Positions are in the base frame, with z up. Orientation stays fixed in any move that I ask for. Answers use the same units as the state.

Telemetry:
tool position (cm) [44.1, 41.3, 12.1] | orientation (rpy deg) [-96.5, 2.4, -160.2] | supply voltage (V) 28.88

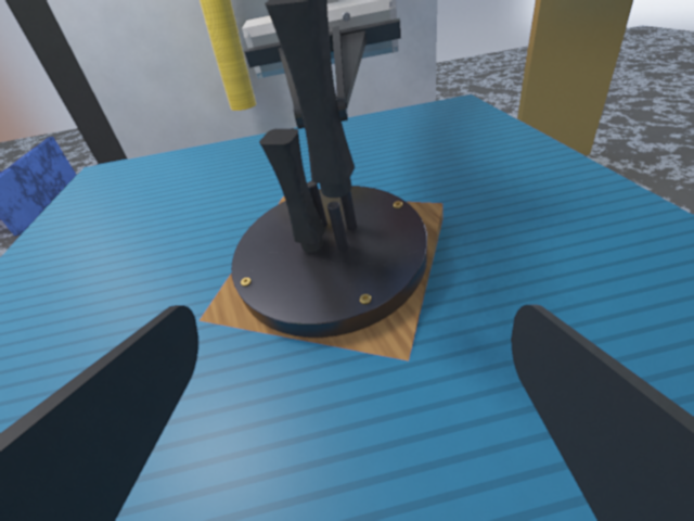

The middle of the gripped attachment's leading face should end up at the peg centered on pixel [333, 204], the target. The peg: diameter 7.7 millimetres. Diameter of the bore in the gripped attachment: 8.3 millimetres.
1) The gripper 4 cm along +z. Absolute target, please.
[44.1, 41.3, 16.1]
